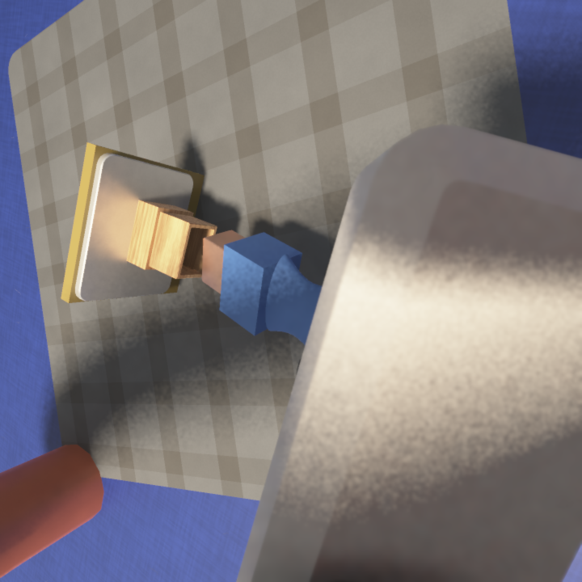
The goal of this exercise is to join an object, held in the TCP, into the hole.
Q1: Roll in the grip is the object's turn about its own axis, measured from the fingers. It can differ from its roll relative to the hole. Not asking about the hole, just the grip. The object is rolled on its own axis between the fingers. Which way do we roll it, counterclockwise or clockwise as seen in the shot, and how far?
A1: Clockwise, 19°
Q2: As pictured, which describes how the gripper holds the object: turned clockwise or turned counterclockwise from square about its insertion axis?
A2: It's held turned counterclockwise from square.
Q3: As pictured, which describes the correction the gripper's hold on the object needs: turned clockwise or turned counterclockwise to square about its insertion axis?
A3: It needs to be turned clockwise.
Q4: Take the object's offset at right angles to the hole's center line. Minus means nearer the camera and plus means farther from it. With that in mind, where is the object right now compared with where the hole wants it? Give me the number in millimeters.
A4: -1.3 mm
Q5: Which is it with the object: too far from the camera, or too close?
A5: Too close to the camera, 1.3 mm.
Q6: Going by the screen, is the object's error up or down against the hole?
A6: The error is up on the screen.
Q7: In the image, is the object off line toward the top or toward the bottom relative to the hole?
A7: Toward the top
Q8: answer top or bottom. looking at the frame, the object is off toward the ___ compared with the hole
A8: top
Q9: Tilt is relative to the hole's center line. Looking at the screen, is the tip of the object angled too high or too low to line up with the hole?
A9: Too high
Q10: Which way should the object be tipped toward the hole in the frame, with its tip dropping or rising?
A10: dropping
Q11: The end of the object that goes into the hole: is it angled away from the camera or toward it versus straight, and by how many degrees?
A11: Away from the camera, 5°
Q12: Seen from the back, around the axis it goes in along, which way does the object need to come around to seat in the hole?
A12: Clockwise
